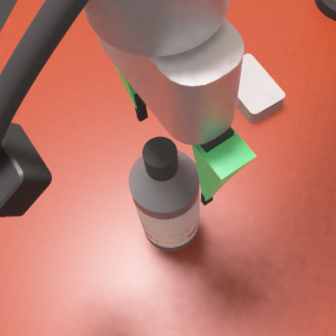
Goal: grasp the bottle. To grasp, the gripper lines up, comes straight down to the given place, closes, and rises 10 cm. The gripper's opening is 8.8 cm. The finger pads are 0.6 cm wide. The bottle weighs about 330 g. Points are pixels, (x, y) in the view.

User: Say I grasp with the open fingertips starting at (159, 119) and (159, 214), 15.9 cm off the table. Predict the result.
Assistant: It's held firmly, and lifts cleanly.
